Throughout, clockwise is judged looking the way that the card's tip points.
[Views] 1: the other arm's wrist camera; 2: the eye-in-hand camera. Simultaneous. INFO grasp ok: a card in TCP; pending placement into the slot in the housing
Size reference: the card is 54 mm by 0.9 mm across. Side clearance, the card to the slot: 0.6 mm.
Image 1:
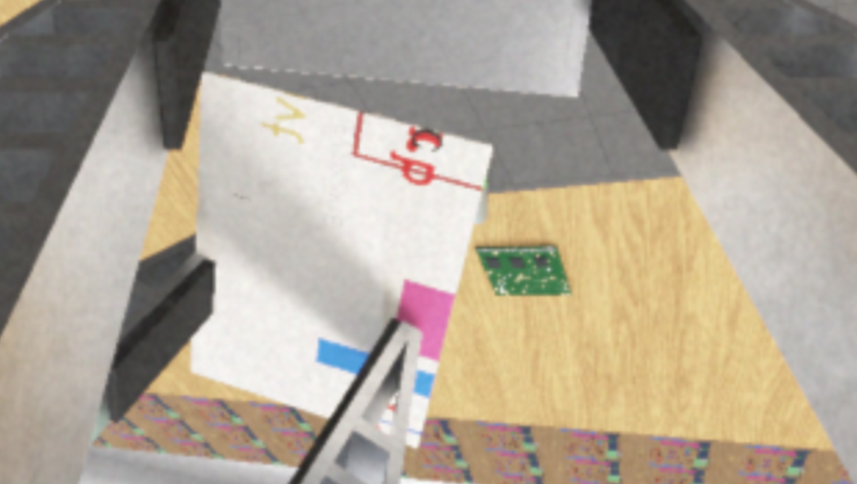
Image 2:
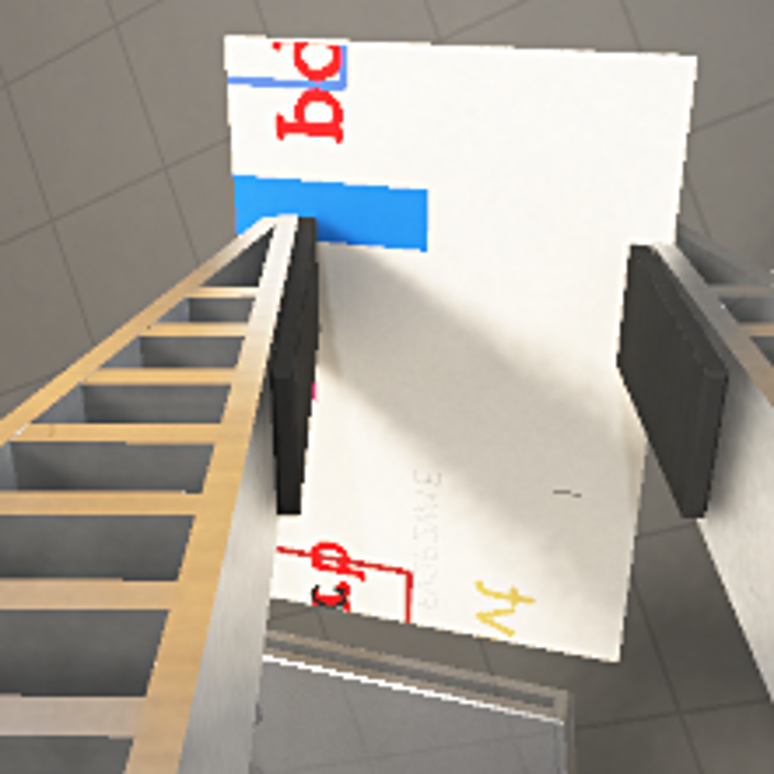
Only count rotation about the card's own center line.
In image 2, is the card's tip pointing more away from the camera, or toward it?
away

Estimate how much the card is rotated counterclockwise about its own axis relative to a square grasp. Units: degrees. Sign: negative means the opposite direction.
-14
